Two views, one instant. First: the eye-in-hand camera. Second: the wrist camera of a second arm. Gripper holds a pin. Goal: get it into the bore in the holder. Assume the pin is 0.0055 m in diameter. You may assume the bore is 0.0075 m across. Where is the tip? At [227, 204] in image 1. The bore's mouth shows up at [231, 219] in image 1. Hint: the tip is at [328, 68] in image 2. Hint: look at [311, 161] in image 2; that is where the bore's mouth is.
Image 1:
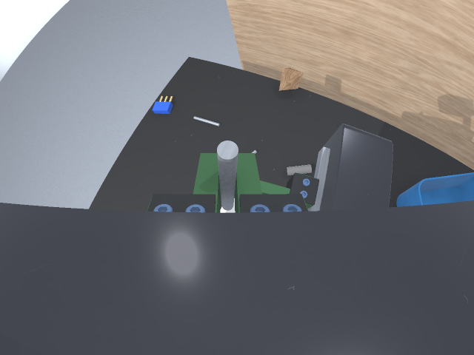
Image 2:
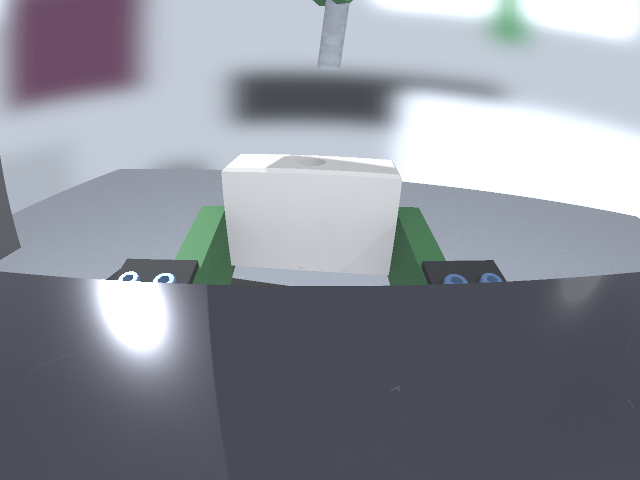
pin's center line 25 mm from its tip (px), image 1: [227, 187]
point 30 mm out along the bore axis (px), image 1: [222, 209]
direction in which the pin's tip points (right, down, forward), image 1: [-0.04, 0.36, 0.93]
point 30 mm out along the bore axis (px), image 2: [314, 45]
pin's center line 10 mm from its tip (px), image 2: [334, 28]
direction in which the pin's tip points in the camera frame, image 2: [-0.12, 0.82, 0.56]
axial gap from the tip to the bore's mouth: 24.3 mm
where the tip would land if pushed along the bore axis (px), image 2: [325, 162]
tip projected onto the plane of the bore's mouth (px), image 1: [233, 213]

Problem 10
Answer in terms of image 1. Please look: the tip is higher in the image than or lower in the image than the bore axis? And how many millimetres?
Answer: 3.4 mm higher

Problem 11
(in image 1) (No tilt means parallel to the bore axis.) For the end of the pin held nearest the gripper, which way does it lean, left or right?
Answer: right

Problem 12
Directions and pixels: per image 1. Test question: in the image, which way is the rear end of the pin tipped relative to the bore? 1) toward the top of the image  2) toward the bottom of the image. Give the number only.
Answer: 1

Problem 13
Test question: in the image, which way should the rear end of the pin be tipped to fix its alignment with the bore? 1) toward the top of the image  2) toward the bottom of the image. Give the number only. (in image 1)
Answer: 2

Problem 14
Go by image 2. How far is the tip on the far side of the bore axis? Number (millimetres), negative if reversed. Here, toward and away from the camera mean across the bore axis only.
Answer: -0.2
